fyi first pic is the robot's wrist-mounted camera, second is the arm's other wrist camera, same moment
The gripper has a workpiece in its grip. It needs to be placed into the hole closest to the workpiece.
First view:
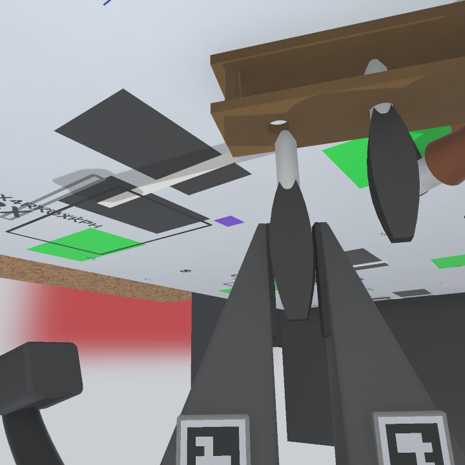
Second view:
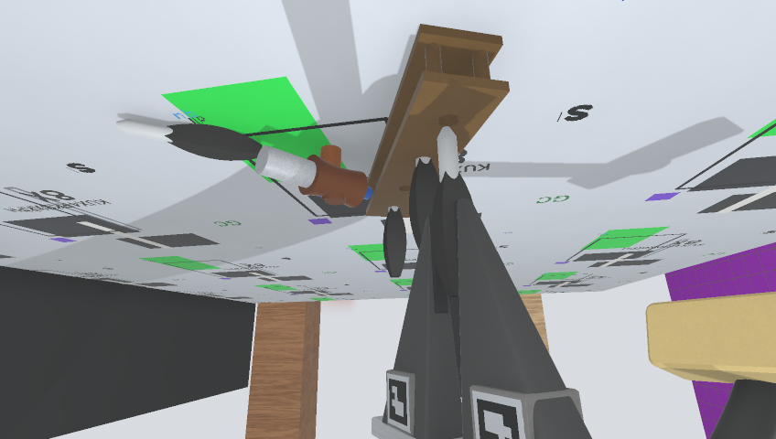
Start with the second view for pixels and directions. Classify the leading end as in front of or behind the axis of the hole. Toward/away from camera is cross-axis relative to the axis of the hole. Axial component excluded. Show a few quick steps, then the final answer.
The second view: leading end at [446, 128], hole at [448, 120]
The first view: leading end at [284, 132], hole at [278, 127]
Let g be the gap along the axis, d the offset away from the second view's camera, and s the offset to the right in the second view
s ≈ -1.0 mm
In the second view it looks 2.5 mm out along the axis: 0.84 g + 0.54 d = 2.5
In the first view it looks 1.8 mm across the axis (right is positive): 0.88 d - 0.47 s = 1.8
Solving: g = 2.0 mm, d = 1.5 mm
Answer: behind
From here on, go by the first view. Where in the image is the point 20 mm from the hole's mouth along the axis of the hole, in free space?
[282, 185]
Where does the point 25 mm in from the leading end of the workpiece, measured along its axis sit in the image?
[290, 207]
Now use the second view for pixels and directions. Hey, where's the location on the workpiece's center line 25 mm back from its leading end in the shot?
[451, 195]
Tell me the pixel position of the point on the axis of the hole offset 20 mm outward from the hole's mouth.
[452, 173]
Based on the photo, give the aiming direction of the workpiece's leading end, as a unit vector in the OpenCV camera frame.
[-0.02, -0.95, 0.31]
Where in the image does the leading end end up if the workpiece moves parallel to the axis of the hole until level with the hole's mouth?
[445, 123]
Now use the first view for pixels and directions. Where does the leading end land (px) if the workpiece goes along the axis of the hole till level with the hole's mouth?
[284, 127]
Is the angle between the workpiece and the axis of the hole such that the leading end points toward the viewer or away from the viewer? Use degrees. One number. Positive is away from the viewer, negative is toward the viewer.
0
